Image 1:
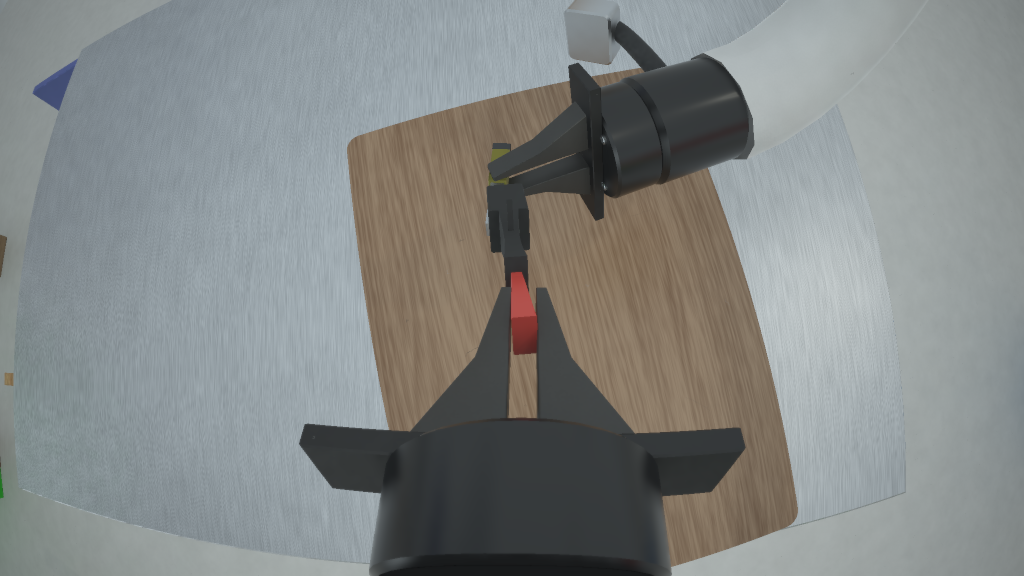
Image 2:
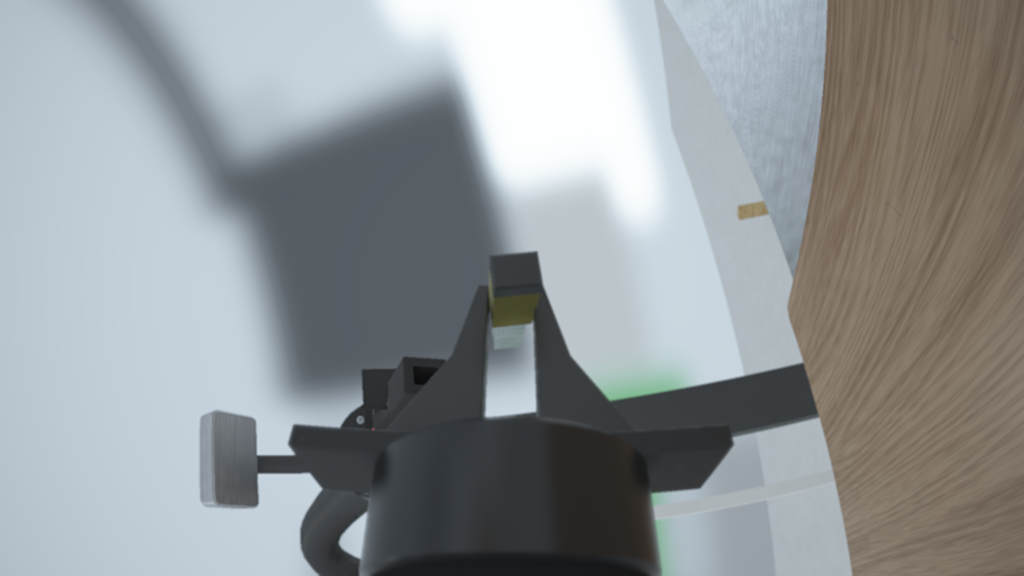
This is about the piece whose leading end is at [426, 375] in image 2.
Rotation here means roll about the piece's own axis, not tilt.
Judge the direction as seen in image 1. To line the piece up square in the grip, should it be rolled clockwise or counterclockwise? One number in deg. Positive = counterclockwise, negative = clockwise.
-2
